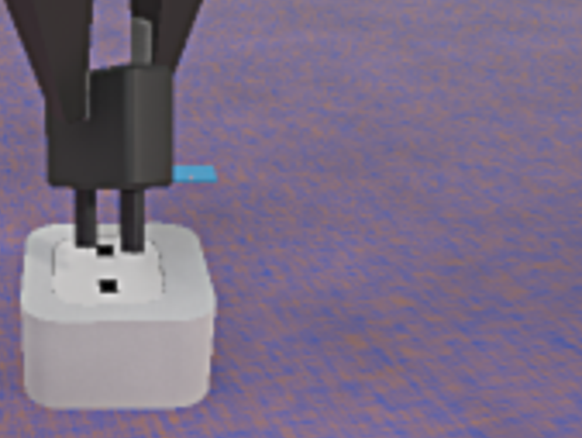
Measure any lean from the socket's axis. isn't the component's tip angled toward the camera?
yes

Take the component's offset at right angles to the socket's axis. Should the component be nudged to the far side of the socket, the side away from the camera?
Yes

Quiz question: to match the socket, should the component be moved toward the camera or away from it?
Away from it

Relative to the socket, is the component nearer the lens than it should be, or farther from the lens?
Nearer
